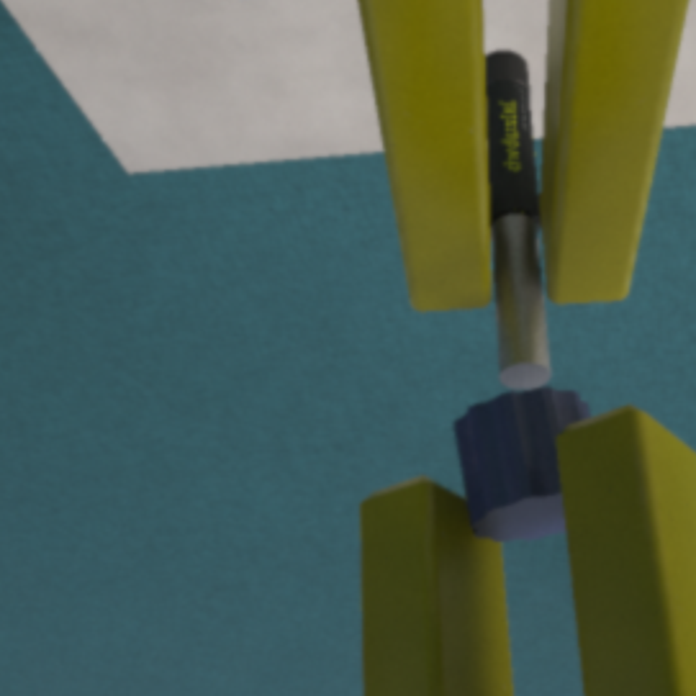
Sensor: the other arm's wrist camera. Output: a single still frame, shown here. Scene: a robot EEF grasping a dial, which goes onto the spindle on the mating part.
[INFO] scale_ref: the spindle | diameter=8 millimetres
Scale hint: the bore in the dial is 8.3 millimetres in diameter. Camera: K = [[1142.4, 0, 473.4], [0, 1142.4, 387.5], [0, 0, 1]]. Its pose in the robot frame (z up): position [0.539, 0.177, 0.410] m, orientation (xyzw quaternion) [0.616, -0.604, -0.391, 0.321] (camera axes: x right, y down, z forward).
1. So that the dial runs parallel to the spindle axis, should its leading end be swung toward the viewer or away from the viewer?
Away
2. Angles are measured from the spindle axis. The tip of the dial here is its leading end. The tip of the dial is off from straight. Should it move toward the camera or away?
away
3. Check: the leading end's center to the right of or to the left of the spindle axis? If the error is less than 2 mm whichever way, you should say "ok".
ok
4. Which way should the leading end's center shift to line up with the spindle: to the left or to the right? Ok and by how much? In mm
1.3 mm right
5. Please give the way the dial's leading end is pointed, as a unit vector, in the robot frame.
[0.09, 0.26, -0.96]
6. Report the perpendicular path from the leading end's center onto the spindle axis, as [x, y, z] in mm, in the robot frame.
[-0.9, -1.3, -0.2]
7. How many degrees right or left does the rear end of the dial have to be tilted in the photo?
7° left.
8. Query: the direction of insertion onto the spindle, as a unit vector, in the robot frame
[-0.02, 0.14, -0.99]
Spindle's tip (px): [525, 376]
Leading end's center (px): [520, 417]
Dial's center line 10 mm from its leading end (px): [532, 478]
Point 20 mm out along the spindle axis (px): [534, 492]
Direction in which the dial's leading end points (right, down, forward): [-0.17, -0.90, 0.41]
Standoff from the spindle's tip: 7.7 mm
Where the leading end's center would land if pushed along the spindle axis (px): [517, 373]
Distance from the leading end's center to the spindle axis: 1.6 mm
